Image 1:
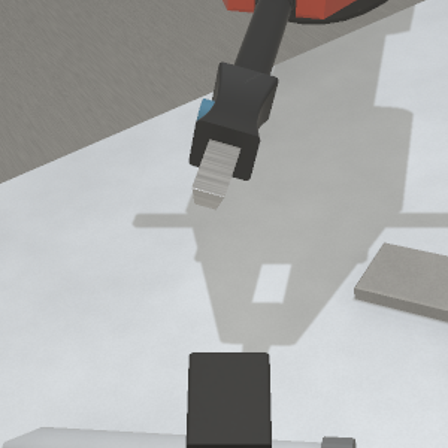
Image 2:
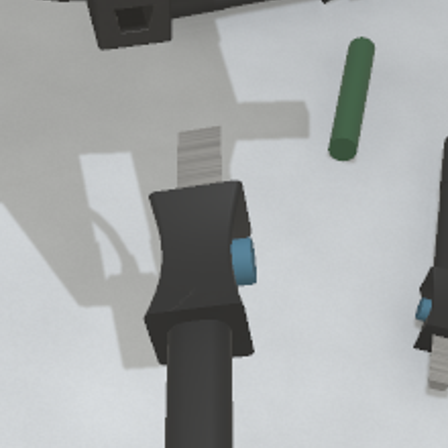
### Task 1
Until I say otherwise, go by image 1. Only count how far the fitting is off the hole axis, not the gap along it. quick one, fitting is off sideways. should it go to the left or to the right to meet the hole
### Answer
to the right
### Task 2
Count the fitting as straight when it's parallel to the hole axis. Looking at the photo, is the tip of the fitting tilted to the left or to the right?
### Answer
To the left.
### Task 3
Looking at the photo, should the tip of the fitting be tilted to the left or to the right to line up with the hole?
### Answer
To the right.
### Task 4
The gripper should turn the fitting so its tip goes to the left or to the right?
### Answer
So the tip goes to the right.
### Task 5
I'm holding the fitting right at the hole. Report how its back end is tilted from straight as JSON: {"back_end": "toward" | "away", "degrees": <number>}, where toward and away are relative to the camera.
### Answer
{"back_end": "away", "degrees": 8.0}
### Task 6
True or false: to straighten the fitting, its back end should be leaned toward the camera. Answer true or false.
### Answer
true
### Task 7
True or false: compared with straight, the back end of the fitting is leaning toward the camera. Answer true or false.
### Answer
false
